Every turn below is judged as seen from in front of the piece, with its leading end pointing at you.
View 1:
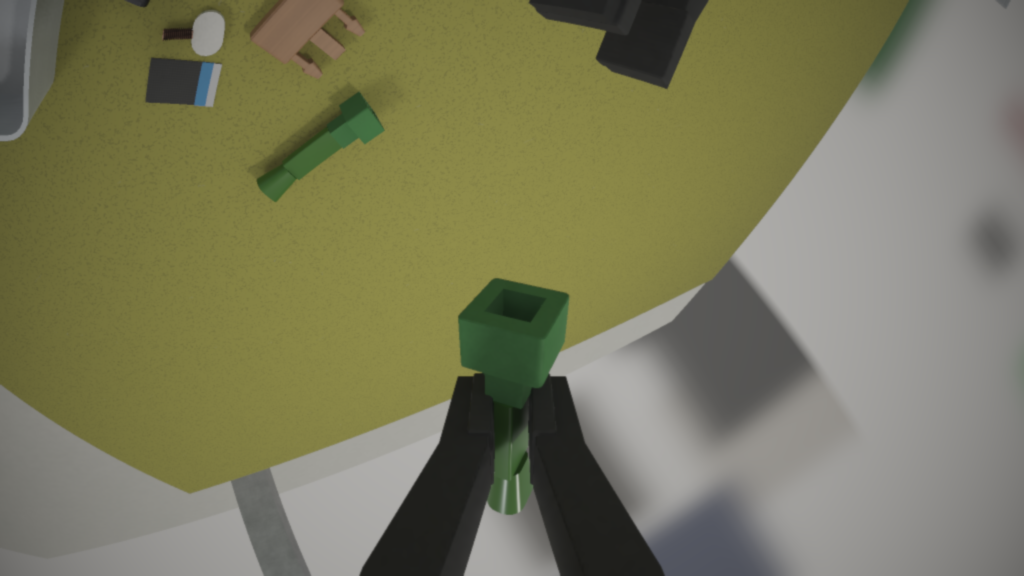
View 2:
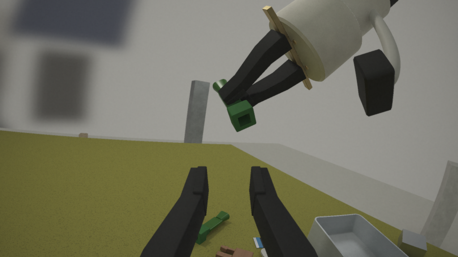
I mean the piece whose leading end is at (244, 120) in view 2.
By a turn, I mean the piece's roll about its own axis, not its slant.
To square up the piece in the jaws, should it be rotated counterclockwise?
yes

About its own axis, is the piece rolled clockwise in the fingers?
yes
